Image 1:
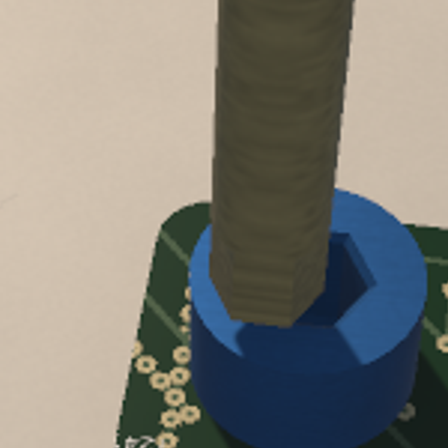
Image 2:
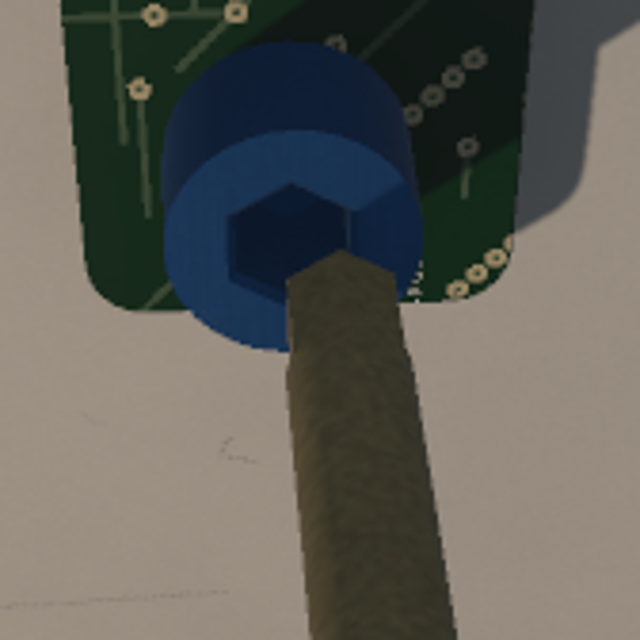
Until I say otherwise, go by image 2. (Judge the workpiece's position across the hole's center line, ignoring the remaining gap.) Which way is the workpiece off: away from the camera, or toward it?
away
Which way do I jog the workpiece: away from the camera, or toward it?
toward
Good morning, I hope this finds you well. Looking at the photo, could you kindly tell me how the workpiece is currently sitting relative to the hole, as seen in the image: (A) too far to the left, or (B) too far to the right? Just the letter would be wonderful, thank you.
B
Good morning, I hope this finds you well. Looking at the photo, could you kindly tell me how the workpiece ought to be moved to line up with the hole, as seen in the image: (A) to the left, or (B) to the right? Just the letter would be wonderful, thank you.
A
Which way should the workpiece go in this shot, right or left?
It should go left.
